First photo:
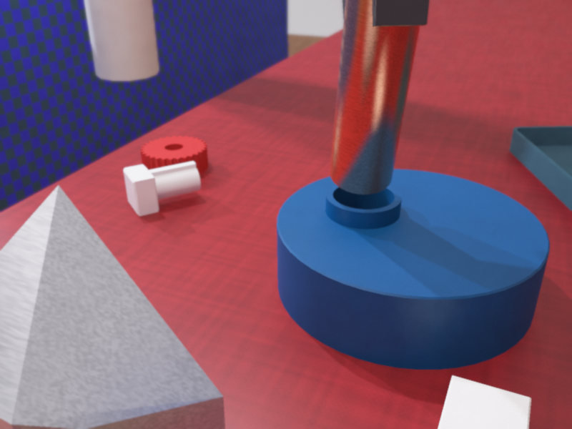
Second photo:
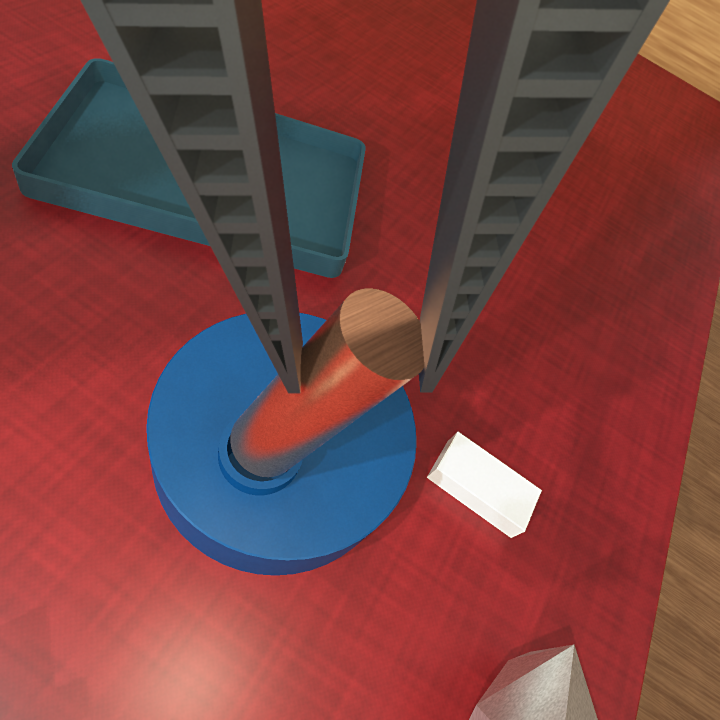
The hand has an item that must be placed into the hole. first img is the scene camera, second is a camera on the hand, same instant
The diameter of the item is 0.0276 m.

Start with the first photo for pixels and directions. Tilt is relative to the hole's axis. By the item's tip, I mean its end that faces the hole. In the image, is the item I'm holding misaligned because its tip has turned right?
No

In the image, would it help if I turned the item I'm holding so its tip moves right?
Yes

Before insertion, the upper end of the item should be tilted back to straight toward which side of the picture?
Left

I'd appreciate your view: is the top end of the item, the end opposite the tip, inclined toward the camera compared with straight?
Yes

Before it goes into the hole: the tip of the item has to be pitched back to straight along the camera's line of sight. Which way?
Toward the lens

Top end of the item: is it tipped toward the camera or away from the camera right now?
toward

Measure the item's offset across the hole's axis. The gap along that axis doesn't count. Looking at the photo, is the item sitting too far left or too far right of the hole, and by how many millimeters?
Too far left, 1.8 mm
